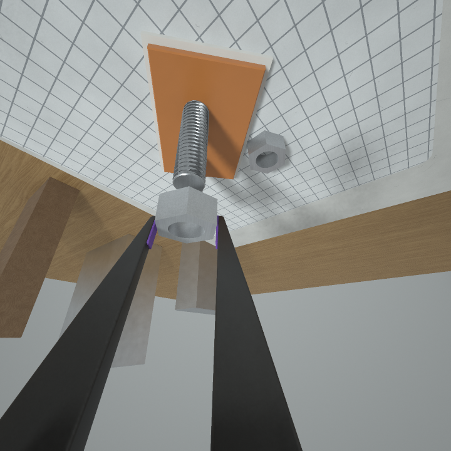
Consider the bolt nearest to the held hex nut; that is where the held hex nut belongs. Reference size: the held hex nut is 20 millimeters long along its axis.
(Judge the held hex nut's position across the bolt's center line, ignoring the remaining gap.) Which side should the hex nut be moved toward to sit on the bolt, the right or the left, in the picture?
left

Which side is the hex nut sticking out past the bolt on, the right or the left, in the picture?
right

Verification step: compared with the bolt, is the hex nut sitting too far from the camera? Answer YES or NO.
YES
